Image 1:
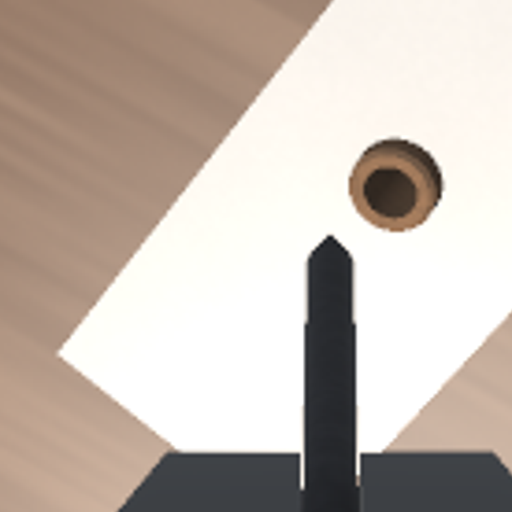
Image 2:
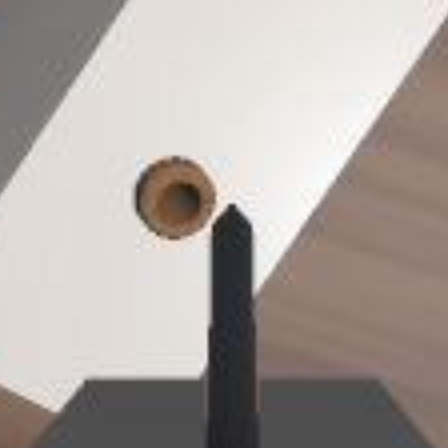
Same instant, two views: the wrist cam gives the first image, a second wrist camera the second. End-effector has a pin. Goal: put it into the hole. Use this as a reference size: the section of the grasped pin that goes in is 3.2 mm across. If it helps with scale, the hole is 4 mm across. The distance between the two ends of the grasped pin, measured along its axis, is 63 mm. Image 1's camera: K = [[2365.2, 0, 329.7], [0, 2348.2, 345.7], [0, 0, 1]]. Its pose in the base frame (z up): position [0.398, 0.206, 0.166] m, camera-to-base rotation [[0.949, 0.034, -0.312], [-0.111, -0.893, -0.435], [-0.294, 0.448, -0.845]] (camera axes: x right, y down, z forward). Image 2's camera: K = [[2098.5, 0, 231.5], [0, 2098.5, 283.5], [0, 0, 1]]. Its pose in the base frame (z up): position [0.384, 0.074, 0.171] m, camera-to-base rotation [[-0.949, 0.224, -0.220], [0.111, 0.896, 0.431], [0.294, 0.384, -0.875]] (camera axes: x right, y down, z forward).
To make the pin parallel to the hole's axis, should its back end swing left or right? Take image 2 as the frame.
right
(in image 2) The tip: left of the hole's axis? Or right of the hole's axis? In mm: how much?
right, 3 mm
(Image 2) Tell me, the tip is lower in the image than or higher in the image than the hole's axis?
higher
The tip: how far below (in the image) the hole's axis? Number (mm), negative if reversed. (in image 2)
-2
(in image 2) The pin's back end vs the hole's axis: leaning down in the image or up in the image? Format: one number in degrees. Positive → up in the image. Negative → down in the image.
-2.1
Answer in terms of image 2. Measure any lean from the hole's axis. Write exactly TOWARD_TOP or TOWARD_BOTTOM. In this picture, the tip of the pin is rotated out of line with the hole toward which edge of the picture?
TOWARD_TOP
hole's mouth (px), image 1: (390, 192)
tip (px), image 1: (330, 237)
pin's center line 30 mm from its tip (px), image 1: (330, 436)
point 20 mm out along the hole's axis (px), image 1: (305, 314)
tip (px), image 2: (232, 206)
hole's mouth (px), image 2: (179, 204)
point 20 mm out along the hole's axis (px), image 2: (253, 300)
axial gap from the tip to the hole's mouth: 5 mm
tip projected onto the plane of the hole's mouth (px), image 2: (212, 183)
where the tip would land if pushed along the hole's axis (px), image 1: (351, 207)
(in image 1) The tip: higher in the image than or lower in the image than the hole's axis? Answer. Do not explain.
lower
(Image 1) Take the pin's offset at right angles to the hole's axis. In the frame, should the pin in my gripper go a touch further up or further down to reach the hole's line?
up
